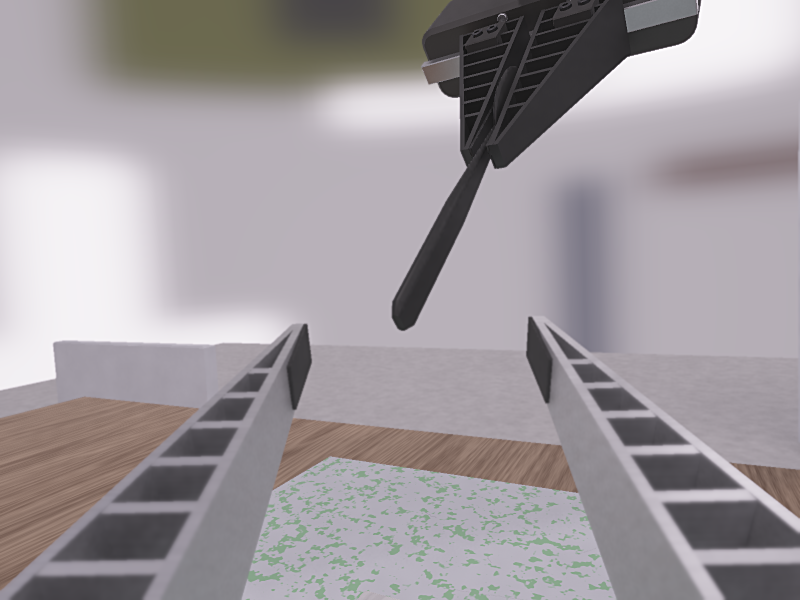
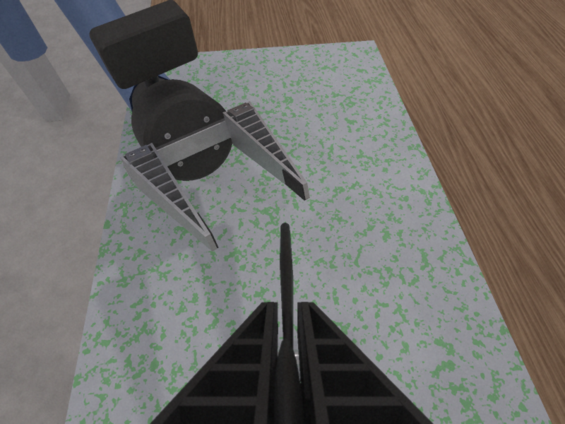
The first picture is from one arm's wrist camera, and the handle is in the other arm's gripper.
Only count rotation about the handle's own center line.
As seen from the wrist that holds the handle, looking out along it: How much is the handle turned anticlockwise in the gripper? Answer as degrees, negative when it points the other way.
5
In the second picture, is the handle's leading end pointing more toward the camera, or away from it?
Away
